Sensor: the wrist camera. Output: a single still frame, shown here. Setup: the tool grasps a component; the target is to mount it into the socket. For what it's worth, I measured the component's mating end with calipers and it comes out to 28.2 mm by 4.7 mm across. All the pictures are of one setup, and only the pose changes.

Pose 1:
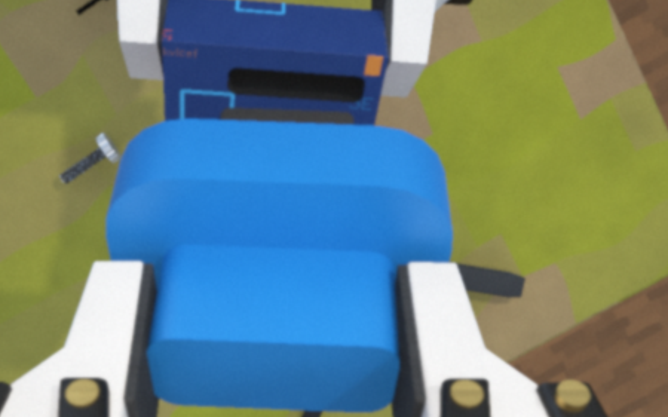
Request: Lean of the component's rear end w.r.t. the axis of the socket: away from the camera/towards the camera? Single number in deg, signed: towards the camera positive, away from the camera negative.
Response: +1
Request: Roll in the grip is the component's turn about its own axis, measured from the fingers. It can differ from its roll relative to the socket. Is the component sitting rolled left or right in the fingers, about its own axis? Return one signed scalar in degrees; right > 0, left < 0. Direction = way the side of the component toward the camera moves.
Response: 0
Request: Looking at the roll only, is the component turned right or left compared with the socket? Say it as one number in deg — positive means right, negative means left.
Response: -4

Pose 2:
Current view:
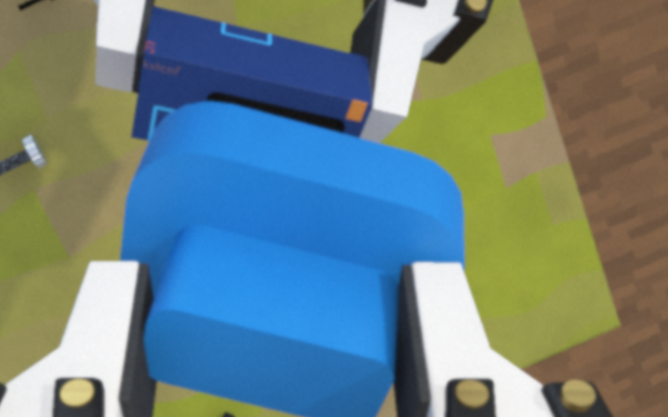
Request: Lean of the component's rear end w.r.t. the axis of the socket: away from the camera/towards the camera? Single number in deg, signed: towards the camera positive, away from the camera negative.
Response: +3
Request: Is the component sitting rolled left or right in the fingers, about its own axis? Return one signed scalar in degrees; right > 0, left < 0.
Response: +12
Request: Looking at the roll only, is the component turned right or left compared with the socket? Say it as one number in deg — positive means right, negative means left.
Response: -3

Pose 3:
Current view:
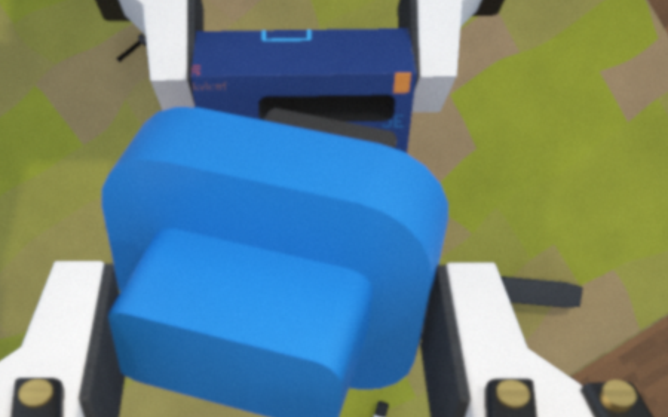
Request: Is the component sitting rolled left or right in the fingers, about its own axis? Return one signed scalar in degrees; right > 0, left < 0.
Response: 0
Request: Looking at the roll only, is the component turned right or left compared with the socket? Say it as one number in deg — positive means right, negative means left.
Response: +1
